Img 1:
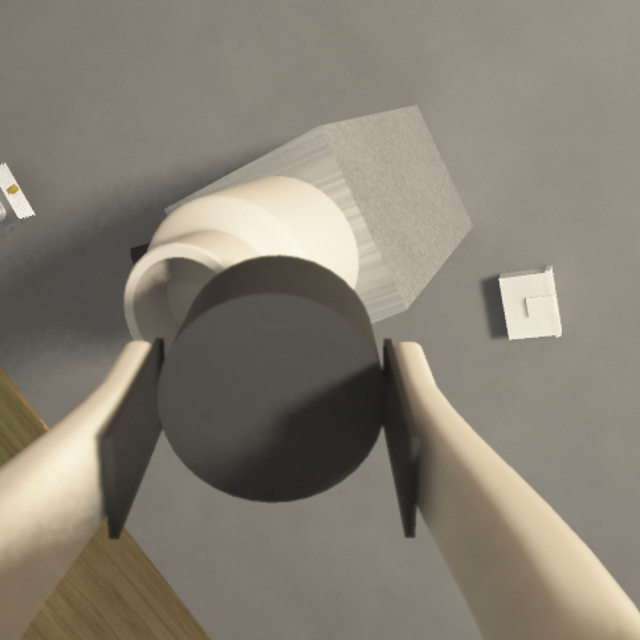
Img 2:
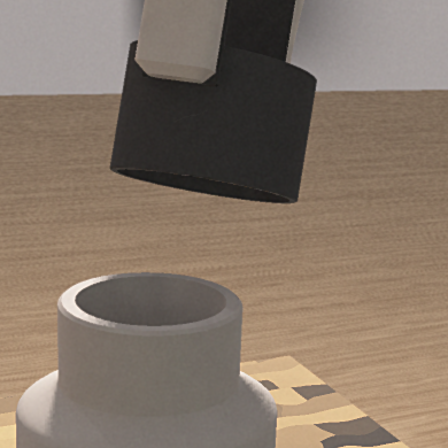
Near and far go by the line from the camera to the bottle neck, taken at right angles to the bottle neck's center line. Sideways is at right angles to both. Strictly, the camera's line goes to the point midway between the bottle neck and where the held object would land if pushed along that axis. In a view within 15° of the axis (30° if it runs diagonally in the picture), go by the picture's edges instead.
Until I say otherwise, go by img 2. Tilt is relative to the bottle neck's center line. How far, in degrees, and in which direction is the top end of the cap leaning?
8° to the right

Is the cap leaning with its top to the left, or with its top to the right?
Top to the right

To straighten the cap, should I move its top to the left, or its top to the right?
Top to the left

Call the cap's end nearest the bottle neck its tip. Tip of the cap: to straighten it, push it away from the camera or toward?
Away

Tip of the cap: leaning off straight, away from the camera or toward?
Toward

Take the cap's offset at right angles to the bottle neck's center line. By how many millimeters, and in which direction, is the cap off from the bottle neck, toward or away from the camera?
27.3 mm away from the camera

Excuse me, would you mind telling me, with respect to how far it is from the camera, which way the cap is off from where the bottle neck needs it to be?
Too far from the camera

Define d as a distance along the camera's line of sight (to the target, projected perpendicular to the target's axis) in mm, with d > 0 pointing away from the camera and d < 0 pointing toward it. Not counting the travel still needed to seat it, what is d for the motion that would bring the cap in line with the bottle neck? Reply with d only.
-27.3

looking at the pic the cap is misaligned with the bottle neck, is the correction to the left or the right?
to the left
